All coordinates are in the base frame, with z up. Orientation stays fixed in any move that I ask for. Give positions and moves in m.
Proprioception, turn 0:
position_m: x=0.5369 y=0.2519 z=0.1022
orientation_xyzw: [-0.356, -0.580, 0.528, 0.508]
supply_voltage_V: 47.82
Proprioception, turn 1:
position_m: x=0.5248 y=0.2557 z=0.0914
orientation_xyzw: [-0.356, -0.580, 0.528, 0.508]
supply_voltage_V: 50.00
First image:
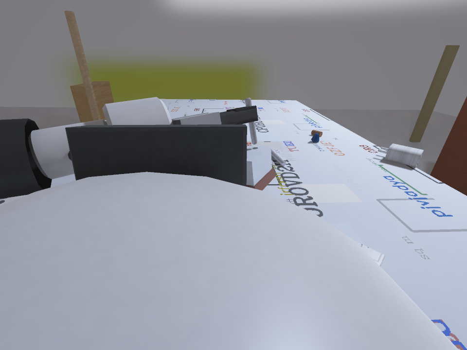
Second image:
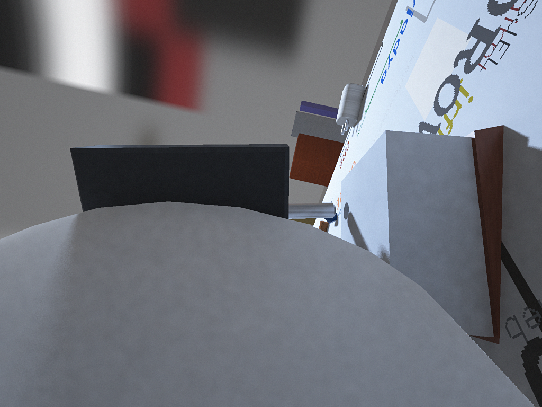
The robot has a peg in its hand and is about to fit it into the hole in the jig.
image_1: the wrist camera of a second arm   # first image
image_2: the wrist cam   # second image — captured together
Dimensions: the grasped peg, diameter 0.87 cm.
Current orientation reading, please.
[-0.356, -0.580, 0.528, 0.508]

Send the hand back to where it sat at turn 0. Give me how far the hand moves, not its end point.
x=0.0121 y=-0.0038 z=0.0108

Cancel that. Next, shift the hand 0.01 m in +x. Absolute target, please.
x=0.5348 y=0.2557 z=0.0914
